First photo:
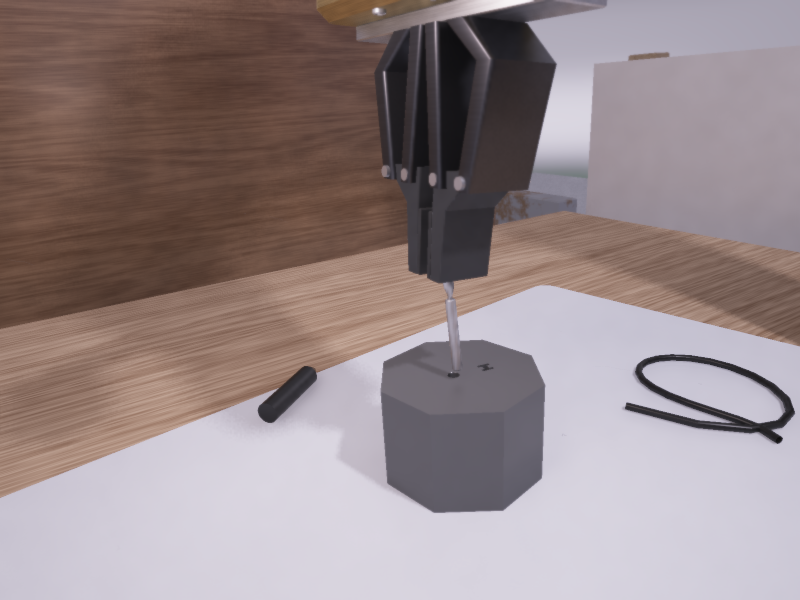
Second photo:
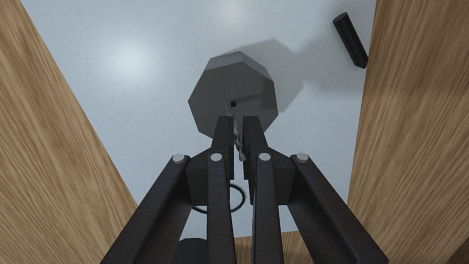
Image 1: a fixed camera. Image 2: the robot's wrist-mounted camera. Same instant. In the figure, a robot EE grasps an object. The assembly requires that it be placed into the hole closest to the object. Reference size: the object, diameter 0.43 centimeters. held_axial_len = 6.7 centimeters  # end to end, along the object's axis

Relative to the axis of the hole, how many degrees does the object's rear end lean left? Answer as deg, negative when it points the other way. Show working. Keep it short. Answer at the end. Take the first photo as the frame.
Leading end at (457, 369)
30 mm back along its center line: (450, 299)
If it were straight, that would be at (455, 301)
The difference has a component of 5.8 px left
At about 2.52 px/mm, that's 5.8 / 2.52 = 2.3 mm
Its rear end leans asin(2.3 / 30) = 4° that way, so its leading end points right
So: 4

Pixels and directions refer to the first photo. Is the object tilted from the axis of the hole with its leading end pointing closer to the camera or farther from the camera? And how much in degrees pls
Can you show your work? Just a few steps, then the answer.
Leading end at (457, 369)
30 mm back along its center line: (450, 299)
If it were straight, that would be at (455, 301)
The difference has a component of 2.6 px farther from the camera
At about 0.86 px/mm, that's 2.6 / 0.86 = 3.0 mm
Its rear end leans asin(3.0 / 30) = 6° that way, so its leading end points closer to the camera
So: 6 degrees closer

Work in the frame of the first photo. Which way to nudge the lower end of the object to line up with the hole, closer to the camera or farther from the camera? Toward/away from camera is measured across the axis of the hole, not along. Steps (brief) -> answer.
The first photo: leading end at (457, 369), hole at (453, 374)
The second photo: leading end at (228, 105), hole at (233, 104)
Let g be the gap along the axis, d the offset away from the first photo's camera, and s the offset to the right in the first photo
s ≈ 1.7 mm
In the first photo it looks 2.2 mm out along the axis: 0.89 g + 0.46 d = 2.2
In the second photo it looks -4.1 mm across the axis (right is positive): 0.81 d - 0.59 s = -4.1
Solving: g = 4.4 mm, d = -3.8 mm
So: Farther
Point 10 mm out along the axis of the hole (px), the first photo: (453, 353)
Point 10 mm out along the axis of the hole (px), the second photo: (233, 109)
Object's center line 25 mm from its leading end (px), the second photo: (232, 120)
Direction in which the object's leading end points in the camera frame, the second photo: [-0.14, -0.49, 0.86]
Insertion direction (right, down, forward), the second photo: [-0.01, -0.50, 0.87]
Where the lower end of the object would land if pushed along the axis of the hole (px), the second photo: (228, 103)
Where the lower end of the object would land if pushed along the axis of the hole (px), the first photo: (457, 379)
